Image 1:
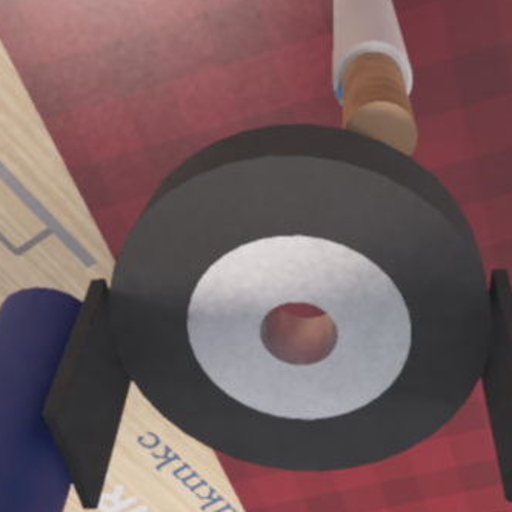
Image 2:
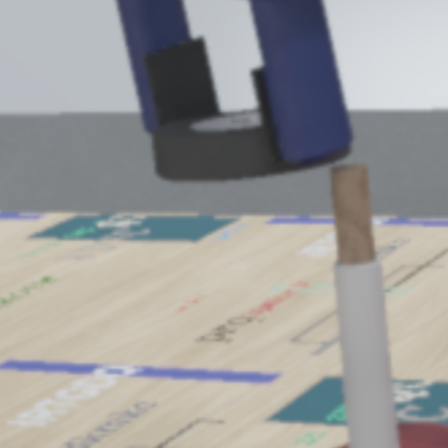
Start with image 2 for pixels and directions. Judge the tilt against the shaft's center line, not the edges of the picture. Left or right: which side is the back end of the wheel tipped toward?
Left

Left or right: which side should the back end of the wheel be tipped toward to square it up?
Right

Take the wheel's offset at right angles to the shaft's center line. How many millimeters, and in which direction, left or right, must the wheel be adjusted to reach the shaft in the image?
21.4 mm, right

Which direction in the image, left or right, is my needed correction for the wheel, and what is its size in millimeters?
Right, 21.4 mm

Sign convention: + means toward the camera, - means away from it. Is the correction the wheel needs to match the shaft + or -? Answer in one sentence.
The correction is -.

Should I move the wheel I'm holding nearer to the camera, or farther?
I should move it farther.

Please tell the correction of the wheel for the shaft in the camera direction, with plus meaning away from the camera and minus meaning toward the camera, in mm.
+2.3 mm

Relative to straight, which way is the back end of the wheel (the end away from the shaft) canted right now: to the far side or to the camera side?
Far side
